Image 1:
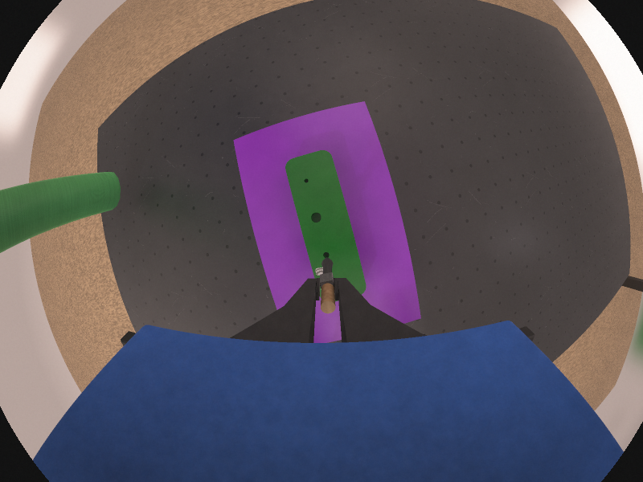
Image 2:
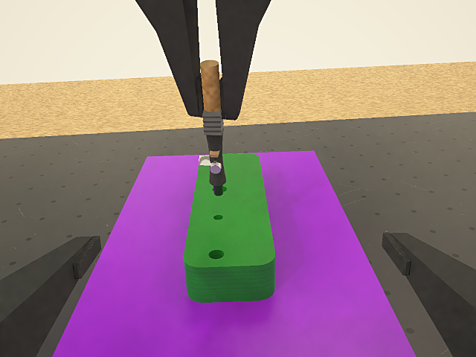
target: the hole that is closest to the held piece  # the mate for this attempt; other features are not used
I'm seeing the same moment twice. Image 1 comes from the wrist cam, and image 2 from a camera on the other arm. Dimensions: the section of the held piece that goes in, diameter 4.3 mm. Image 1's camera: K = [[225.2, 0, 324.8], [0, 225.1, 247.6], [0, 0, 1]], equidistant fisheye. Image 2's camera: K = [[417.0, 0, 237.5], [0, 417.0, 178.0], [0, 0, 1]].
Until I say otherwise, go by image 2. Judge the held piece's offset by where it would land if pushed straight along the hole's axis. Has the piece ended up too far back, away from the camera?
No
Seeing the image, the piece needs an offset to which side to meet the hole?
The left
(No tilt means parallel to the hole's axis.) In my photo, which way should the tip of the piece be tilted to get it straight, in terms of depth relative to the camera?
Toward the camera
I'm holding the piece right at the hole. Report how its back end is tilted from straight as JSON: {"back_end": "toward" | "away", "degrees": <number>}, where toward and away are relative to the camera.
{"back_end": "toward", "degrees": 12}
